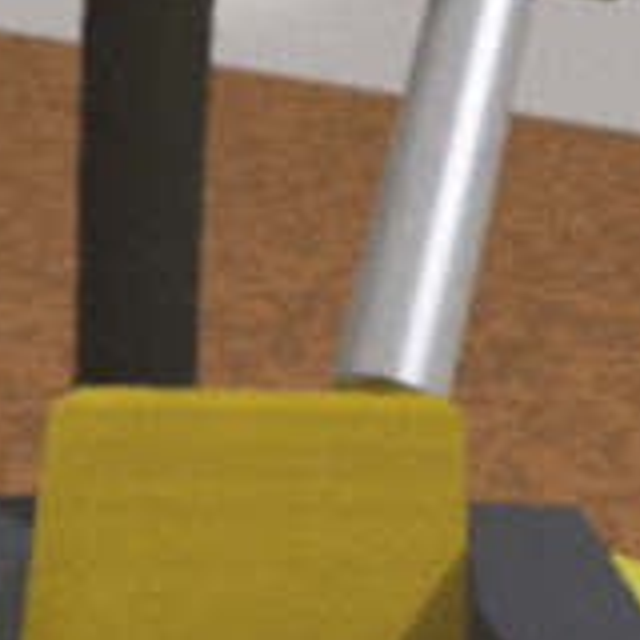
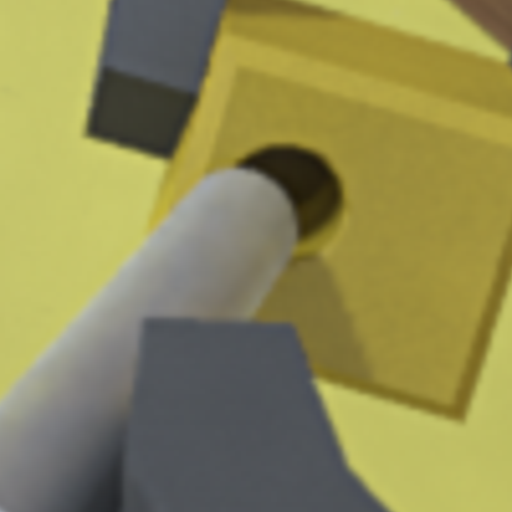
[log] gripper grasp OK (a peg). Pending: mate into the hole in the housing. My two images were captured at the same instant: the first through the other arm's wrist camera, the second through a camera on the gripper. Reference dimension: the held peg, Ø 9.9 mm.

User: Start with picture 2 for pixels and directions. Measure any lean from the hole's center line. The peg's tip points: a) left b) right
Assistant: b
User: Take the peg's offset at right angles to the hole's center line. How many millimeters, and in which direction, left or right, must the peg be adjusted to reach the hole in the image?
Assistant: 3.9 mm, right
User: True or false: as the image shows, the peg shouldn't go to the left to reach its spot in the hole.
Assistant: True
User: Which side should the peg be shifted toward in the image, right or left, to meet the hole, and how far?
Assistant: Right, 3.9 mm
